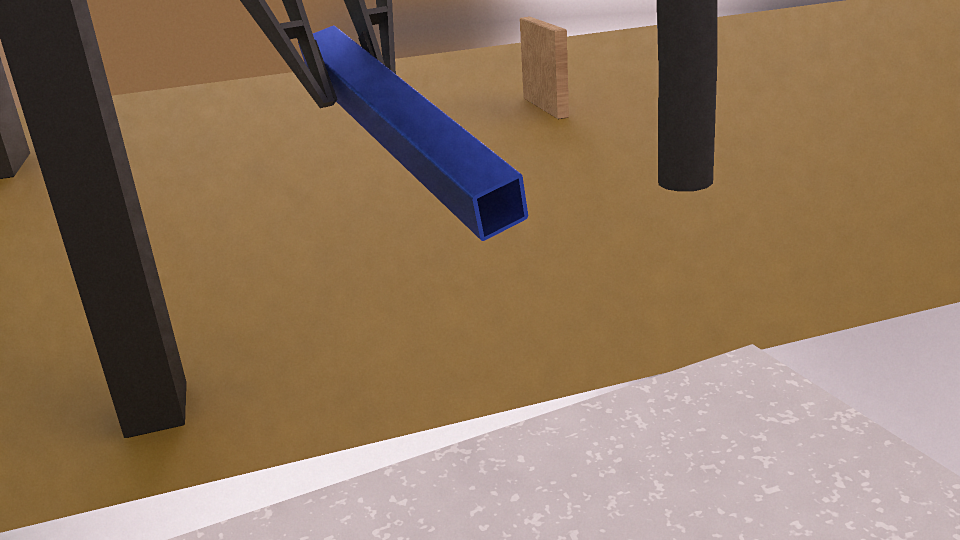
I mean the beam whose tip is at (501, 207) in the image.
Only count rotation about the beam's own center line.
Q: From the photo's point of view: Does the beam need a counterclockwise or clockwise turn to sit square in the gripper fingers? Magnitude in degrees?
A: clockwise, 13°
